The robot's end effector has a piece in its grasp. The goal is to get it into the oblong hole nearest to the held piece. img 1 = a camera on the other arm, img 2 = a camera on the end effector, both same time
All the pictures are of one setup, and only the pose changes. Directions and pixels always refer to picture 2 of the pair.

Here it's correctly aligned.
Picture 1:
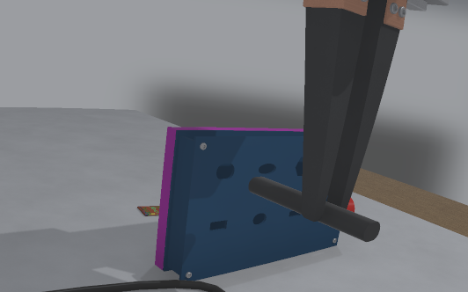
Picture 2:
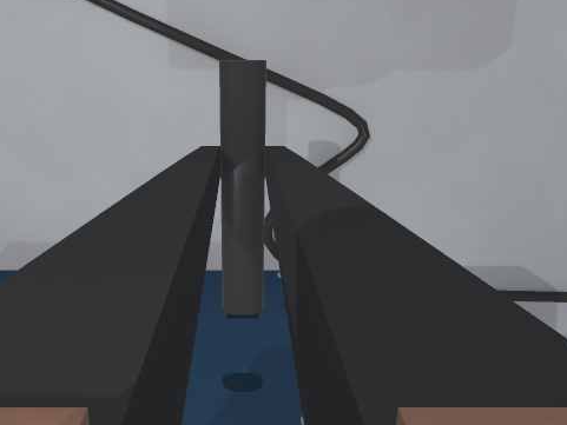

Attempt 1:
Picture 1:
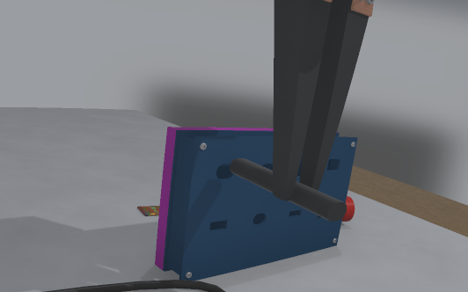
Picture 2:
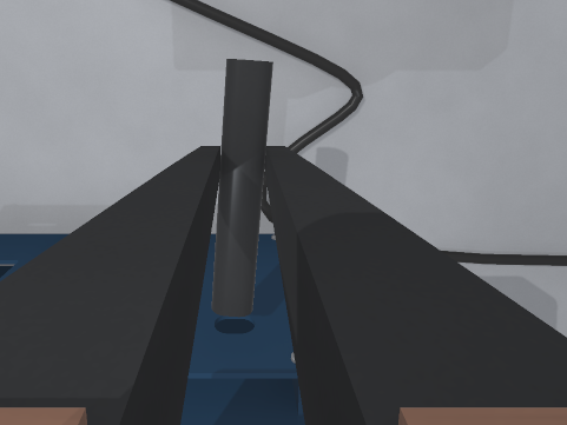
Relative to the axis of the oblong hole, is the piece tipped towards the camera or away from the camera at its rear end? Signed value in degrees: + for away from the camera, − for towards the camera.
1
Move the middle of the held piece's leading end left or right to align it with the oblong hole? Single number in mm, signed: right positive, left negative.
1
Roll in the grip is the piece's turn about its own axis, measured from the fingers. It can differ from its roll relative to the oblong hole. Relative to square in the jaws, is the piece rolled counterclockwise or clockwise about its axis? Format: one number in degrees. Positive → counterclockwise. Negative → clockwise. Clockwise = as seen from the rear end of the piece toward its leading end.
0
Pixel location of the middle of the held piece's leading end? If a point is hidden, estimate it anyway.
(232, 307)
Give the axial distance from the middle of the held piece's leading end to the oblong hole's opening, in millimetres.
11

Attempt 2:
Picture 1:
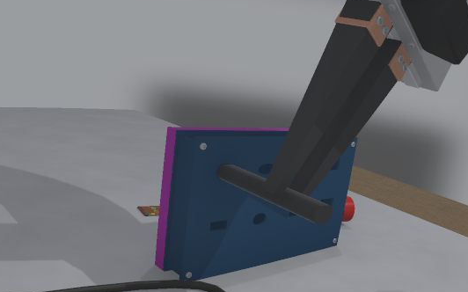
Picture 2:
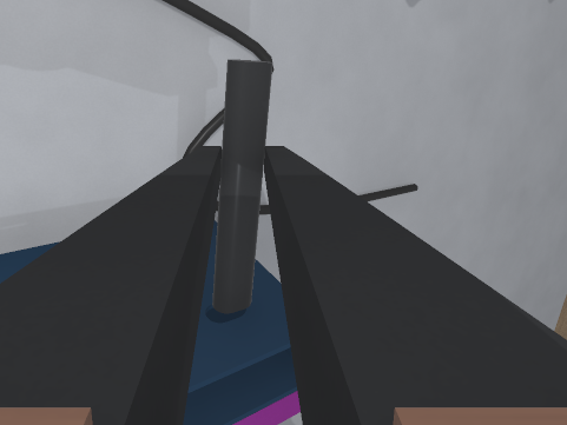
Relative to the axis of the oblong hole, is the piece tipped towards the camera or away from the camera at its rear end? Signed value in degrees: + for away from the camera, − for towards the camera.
1
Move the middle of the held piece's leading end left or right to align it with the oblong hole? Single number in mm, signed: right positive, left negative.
-2
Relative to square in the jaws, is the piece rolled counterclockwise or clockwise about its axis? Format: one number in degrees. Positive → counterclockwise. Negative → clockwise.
30
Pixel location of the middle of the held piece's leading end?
(232, 302)
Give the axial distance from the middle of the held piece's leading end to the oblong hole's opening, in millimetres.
3

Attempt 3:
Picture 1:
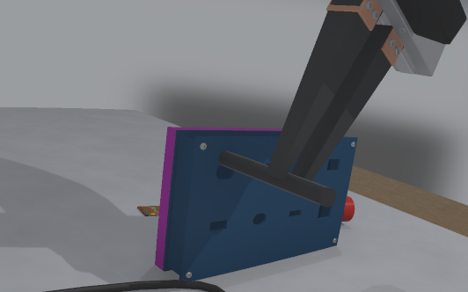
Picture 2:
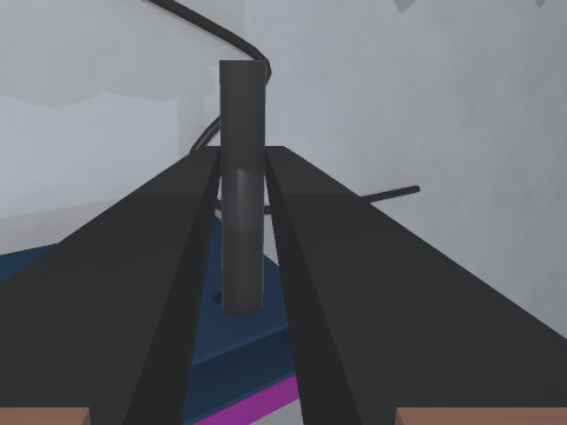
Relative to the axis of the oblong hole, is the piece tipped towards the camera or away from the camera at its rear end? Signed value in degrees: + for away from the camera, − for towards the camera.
0
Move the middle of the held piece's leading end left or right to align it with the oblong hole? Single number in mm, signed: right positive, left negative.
-4
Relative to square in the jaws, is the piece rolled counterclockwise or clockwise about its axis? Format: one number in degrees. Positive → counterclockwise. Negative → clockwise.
14
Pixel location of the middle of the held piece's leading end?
(242, 305)
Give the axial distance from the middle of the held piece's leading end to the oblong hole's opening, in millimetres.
0

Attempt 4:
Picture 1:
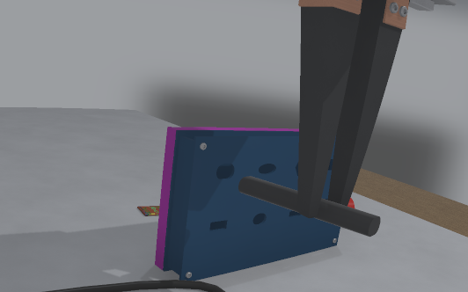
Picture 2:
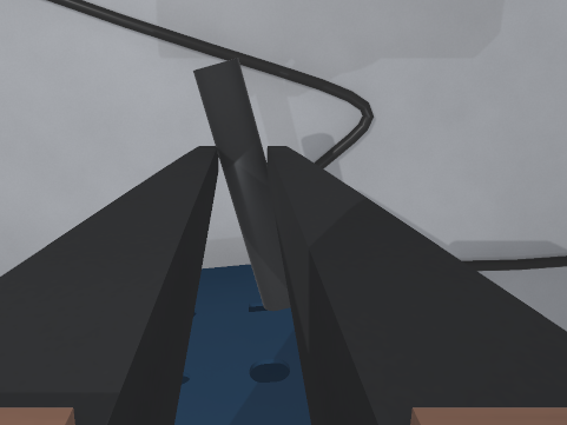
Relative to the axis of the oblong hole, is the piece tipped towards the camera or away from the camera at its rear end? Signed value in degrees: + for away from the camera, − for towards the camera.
-1
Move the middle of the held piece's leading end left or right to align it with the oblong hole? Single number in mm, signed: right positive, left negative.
-7
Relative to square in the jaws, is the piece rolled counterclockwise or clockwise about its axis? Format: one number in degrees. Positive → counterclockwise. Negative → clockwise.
0
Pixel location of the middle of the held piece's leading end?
(282, 299)
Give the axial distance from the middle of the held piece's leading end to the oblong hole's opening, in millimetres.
27
